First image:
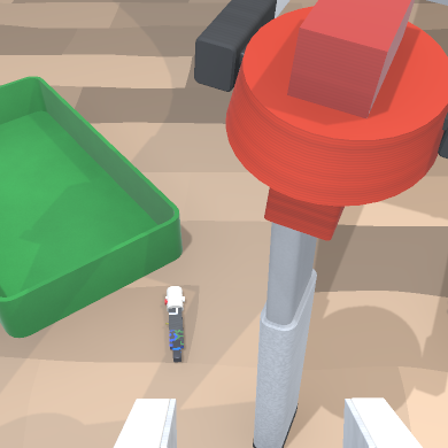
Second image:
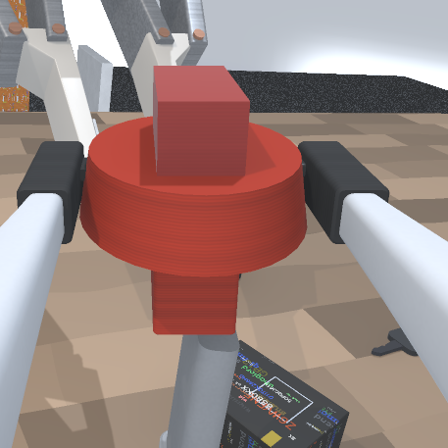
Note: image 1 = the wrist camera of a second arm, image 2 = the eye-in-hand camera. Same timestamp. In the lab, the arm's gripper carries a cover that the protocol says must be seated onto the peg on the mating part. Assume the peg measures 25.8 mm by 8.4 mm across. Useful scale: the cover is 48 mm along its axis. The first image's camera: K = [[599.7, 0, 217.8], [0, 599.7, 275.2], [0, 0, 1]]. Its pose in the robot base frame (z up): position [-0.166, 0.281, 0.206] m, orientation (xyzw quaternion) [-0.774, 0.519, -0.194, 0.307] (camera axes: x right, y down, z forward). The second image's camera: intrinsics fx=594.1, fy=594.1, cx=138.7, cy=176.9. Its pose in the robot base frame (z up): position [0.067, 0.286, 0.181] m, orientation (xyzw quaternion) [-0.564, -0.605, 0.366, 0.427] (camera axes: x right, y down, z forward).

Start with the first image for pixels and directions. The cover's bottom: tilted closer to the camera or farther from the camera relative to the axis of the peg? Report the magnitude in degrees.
farther, 2 degrees
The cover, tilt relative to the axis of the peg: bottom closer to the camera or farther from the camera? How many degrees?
farther, 2 degrees
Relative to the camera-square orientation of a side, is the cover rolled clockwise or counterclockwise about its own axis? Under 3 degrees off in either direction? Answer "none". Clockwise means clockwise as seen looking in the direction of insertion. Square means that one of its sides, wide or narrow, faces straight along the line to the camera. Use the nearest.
clockwise
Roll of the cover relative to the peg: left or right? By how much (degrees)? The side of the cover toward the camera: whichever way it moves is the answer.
0 degrees
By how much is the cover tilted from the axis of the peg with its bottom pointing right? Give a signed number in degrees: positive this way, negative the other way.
-6
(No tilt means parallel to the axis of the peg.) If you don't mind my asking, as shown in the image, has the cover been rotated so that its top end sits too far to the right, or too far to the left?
Its top end sits 6° too far to the right.
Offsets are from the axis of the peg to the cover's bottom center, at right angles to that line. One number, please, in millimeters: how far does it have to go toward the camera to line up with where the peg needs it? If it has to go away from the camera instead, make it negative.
-6.6 mm
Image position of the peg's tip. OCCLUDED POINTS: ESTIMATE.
[301, 175]
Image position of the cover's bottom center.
[316, 187]
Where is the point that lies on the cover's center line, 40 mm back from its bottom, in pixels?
[356, 37]
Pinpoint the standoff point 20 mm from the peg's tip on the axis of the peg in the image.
[309, 107]
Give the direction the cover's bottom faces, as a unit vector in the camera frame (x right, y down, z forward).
[-0.07, 0.63, 0.77]
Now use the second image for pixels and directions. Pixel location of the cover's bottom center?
[188, 290]
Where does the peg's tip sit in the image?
[213, 313]
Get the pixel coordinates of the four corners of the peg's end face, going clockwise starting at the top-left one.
[189, 280], [224, 283], [241, 353], [199, 349]
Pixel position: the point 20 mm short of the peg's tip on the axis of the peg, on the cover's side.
[227, 232]
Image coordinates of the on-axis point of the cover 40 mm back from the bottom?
[193, 119]
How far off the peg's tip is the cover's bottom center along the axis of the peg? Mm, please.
1.8 mm
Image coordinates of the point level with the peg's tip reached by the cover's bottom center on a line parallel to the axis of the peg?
[187, 297]
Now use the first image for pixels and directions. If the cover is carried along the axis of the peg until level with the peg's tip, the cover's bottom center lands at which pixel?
[315, 192]
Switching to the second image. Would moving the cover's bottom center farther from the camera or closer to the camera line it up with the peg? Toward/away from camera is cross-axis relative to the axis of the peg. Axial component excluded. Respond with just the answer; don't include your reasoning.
closer
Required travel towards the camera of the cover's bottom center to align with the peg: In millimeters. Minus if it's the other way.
4.4
